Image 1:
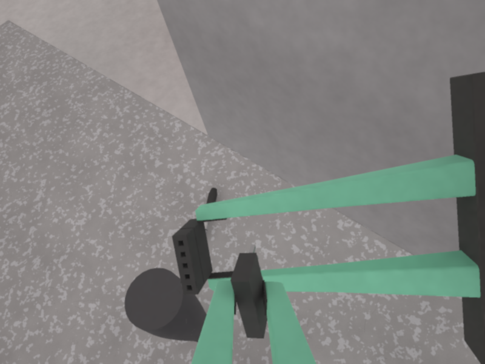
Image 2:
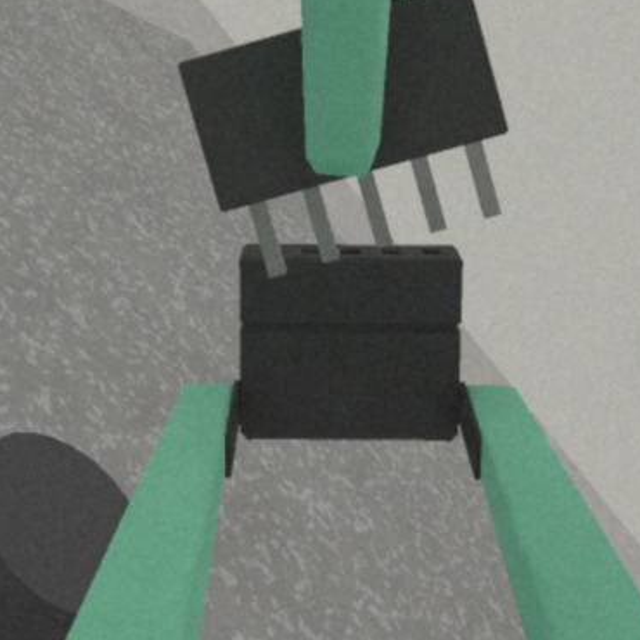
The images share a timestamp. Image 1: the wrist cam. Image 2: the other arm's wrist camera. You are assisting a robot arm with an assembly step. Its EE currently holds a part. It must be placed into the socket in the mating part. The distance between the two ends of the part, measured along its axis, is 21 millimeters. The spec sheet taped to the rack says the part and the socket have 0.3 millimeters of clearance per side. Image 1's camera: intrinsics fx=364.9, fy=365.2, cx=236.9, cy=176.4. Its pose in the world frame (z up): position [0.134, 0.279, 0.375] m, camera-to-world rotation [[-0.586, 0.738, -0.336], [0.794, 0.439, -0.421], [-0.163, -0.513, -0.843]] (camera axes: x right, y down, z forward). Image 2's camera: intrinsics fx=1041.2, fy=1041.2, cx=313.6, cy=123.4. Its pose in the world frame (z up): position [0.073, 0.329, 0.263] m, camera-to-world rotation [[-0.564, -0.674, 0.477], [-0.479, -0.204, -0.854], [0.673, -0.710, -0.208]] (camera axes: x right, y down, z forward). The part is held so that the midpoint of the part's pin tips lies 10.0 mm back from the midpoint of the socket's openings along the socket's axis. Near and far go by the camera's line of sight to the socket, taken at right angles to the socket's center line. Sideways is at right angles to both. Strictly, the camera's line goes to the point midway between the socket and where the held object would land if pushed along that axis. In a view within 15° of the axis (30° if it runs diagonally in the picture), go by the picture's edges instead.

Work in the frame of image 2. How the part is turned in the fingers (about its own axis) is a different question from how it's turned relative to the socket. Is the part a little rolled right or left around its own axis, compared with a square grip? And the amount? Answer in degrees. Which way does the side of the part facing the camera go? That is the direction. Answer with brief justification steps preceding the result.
Across its leading end, its midline runs from [270, 276] to [500, 212]
Square in the fingers, that would run from [274, 269] to [501, 218]
So it's rolled about 14° right
Final answer: right, 14°
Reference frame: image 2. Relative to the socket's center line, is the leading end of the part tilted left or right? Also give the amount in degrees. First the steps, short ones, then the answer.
Leading end at [384, 244]
10 mm back along its center line: [355, 139]
If it were straight, that would be at [386, 136]
The difference has a component of 31.2 px left
At about 11.07 px/mm, that's 31.2 / 11.07 = 2.8 mm
Its rear end leans asin(2.8 / 10) = 16° that way, so its leading end points right
Final answer: right, 16°
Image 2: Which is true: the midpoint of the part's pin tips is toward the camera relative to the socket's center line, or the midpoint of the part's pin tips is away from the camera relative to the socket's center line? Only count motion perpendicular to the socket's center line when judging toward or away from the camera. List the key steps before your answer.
Image 2: leading end at [384, 244], socket at [350, 251]
Image 1: leading end at [258, 267], socket at [185, 265]
Let g be the gap along the axis, d the offset away from image 2's camera, and s the offset to the right in image 2
s ≈ 3.6 mm
In image 2 it looks 0.6 mm out along the axis: 0.96 g + 0.27 d = 0.6
In image 1 it looks 22.1 mm across the axis (right is positive): -0.73 d - 0.69 s = 22.1
Solving: g = 10.1 mm, d = -33.7 mm
Final answer: toward
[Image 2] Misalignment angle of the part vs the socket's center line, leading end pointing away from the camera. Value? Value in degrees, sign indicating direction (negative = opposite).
-3
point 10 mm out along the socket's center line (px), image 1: [176, 276]
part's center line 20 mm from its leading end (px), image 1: [248, 308]
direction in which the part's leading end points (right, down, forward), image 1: [0.22, -0.47, 0.85]
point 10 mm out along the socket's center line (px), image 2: [351, 172]
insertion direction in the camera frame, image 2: [-0.01, 0.99, 0.15]
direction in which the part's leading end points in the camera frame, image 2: [0.27, 0.96, 0.07]
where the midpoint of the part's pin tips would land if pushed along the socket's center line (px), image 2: [382, 349]
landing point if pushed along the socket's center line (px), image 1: [262, 256]
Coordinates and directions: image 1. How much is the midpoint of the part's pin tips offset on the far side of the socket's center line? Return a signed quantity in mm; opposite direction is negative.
-22.3
